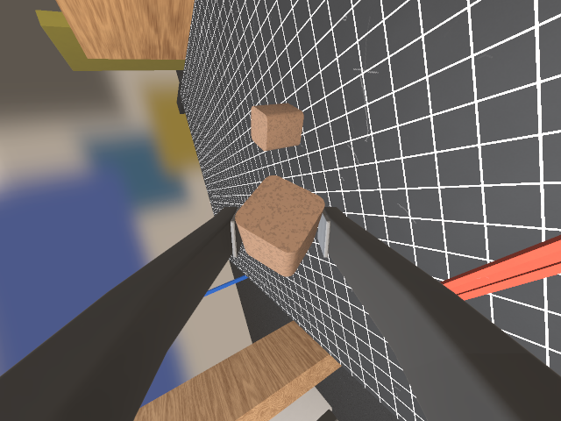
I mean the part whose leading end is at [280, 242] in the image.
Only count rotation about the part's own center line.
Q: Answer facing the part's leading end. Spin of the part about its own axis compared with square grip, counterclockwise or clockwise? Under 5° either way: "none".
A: counterclockwise
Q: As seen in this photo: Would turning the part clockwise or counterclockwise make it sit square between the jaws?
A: counterclockwise
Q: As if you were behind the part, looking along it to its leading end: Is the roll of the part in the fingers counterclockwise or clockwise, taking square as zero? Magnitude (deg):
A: clockwise, 32°
